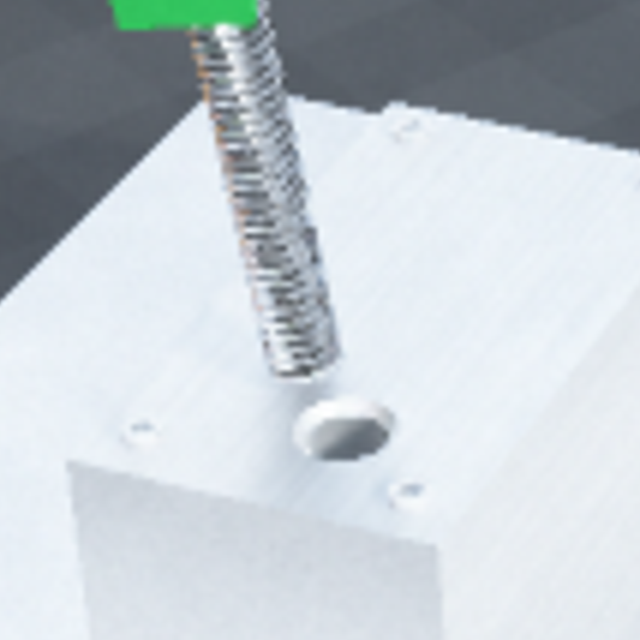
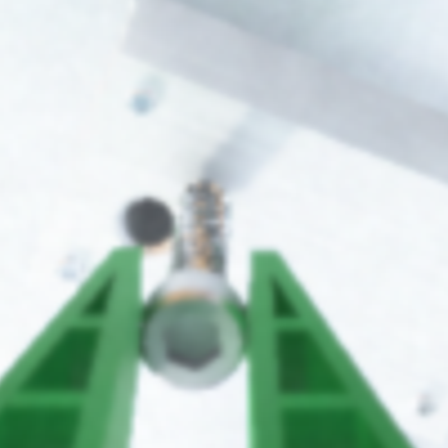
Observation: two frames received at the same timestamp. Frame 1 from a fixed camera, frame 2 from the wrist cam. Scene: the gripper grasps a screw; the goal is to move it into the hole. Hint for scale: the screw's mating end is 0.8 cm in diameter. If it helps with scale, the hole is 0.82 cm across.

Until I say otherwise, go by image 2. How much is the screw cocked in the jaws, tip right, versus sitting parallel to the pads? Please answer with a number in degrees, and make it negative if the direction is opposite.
0

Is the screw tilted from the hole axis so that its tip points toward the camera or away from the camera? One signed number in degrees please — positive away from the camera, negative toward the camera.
+6

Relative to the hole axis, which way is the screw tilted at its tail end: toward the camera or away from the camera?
toward

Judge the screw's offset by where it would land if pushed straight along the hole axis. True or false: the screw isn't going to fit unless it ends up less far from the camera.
False

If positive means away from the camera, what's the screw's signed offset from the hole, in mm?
-5.3 mm

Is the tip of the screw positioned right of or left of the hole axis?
right
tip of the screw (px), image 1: [306, 362]
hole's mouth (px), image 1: [345, 429]
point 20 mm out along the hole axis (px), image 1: [330, 262]
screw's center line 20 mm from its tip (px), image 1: [268, 197]
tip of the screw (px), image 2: [203, 205]
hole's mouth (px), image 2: [148, 225]
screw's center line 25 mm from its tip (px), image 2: [199, 257]
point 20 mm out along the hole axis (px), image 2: [140, 282]
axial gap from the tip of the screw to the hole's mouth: 2.3 mm
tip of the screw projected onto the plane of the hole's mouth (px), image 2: [203, 199]
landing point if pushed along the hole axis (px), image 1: [308, 381]
